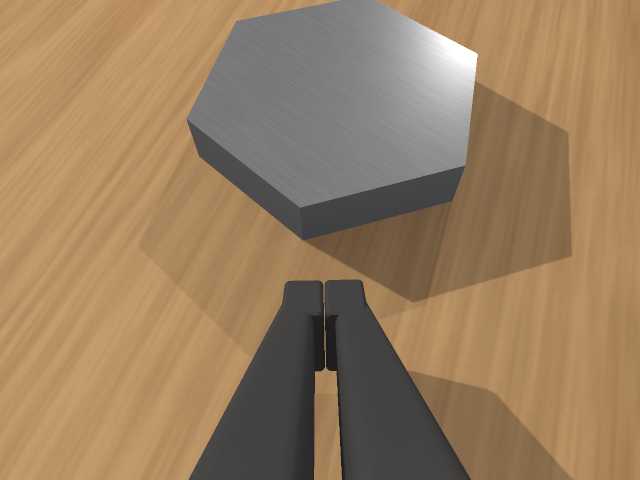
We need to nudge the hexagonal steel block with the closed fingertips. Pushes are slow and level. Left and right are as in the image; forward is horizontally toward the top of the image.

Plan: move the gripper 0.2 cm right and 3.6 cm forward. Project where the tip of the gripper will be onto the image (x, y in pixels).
(331, 175)

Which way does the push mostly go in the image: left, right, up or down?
up

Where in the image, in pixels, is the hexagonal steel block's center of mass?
(337, 105)

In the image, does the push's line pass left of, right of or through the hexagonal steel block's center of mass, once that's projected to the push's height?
Through it

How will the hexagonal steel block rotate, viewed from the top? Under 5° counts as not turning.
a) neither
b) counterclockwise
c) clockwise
a

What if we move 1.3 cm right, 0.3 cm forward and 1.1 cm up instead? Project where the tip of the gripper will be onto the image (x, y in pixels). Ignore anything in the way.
(390, 272)
